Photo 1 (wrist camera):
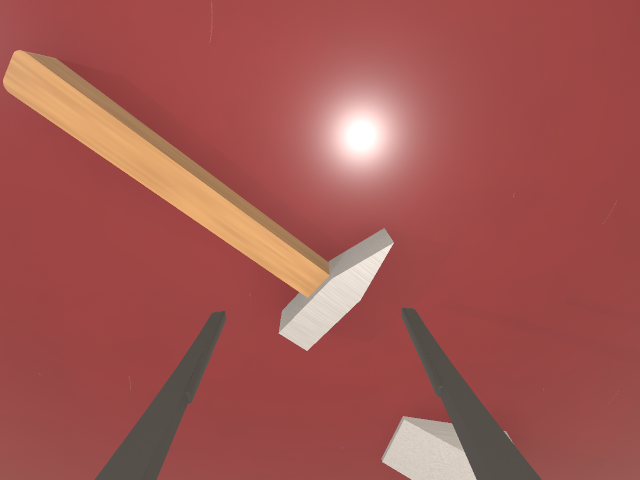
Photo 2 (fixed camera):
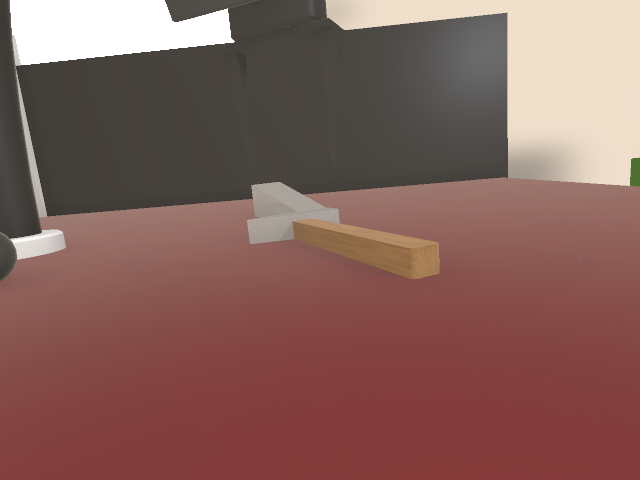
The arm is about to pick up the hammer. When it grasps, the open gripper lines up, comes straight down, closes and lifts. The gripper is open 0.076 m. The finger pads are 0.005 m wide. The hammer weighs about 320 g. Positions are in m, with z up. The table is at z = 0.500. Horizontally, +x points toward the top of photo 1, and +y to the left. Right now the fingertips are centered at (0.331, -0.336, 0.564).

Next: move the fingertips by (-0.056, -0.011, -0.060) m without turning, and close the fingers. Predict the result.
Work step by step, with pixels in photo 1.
Open fingertips: (275, 327) and (384, 325)
Their height above the table: 0.004 m
Way in: clear.
The fingers overlap it by 0.019 m from their tips.
They meet a corner or a slope.
That's too steep for friction to hold.
Answer: It slips out as the fingers close.

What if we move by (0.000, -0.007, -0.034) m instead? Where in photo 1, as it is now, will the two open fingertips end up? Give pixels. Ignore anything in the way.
(256, 274) and (396, 272)

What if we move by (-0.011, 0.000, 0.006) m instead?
(225, 345) and (402, 341)

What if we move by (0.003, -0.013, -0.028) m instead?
(265, 275) and (411, 273)

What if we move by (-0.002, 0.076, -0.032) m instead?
(97, 282) and (242, 279)

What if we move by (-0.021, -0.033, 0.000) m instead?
(304, 350) and (467, 347)

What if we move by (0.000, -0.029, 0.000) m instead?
(294, 313) and (467, 310)

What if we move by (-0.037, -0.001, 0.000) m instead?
(238, 379) and (395, 375)
